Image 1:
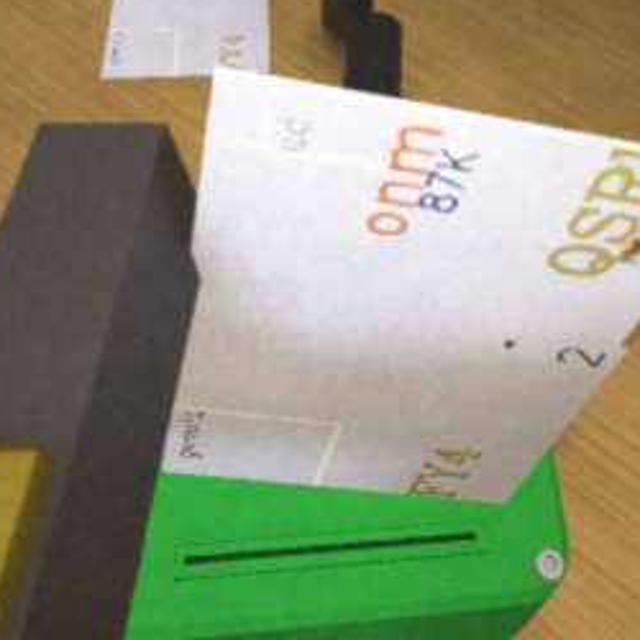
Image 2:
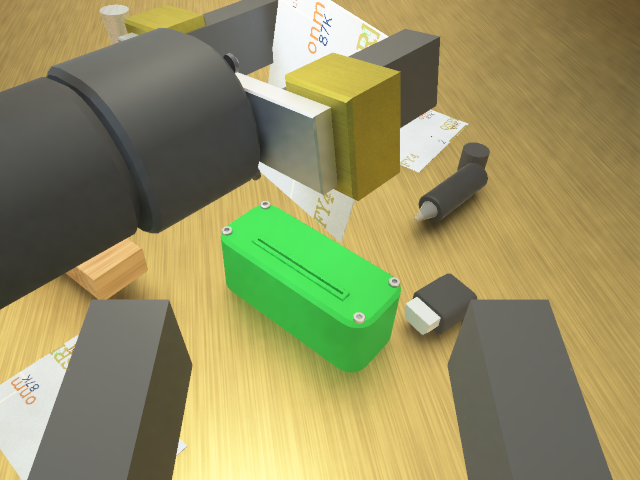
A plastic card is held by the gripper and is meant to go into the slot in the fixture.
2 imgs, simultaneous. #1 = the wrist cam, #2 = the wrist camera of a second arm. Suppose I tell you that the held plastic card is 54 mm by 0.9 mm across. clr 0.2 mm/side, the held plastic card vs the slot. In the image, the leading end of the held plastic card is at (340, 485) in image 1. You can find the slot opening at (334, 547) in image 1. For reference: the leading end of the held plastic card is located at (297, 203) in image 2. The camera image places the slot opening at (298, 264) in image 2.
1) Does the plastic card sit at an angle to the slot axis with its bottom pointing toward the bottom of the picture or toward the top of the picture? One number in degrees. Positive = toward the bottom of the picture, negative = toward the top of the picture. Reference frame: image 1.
+4
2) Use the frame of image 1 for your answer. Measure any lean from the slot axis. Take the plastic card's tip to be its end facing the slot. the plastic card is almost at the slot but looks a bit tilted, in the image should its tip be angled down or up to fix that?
its tip should be angled up.
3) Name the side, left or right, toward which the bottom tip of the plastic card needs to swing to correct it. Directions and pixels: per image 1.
right
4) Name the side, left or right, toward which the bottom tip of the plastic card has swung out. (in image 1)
left
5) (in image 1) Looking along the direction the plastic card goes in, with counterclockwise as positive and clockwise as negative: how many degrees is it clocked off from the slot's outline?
-6°
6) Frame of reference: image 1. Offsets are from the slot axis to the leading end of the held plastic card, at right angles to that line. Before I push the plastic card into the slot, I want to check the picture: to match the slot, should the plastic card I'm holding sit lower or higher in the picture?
higher
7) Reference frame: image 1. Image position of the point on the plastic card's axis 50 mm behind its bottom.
(417, 320)
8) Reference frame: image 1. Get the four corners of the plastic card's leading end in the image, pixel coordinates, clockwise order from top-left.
(172, 466), (496, 497), (496, 503), (171, 472)
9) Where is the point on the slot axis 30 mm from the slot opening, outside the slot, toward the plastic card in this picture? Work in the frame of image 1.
(340, 495)
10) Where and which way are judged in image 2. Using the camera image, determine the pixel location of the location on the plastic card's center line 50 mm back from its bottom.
(318, 104)
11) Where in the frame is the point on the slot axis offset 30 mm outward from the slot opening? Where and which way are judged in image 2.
(299, 218)
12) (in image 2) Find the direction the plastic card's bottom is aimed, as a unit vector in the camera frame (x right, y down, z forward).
[-0.19, 0.67, 0.72]
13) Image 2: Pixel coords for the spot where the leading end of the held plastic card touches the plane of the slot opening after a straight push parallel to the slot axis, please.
(296, 265)
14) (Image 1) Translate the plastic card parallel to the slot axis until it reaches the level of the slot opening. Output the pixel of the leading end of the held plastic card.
(332, 554)
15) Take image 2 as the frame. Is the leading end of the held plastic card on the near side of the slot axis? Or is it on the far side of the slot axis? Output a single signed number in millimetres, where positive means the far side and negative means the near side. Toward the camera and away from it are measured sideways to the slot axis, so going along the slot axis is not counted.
-1
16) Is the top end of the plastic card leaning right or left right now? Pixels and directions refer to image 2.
Right
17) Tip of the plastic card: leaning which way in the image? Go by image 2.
Left
